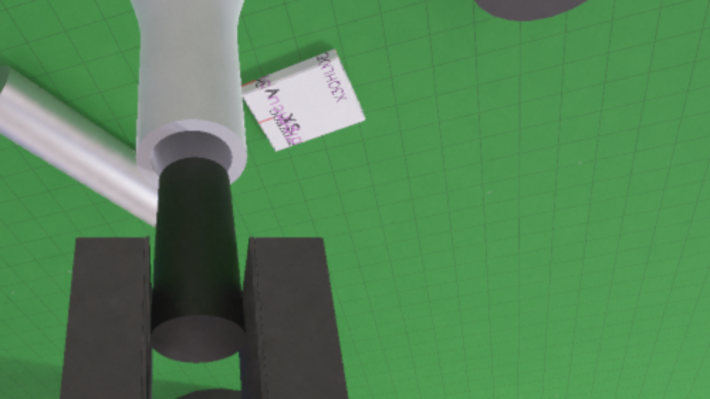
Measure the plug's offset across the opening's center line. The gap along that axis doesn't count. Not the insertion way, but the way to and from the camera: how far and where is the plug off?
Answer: 1 mm too far from the camera
